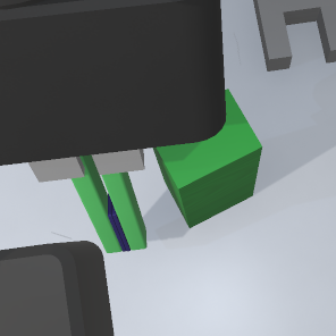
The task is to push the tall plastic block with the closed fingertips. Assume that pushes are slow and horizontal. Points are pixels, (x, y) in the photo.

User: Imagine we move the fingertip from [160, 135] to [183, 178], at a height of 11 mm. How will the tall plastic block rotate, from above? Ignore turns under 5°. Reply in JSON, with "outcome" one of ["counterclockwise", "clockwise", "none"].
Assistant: {"outcome": "counterclockwise"}
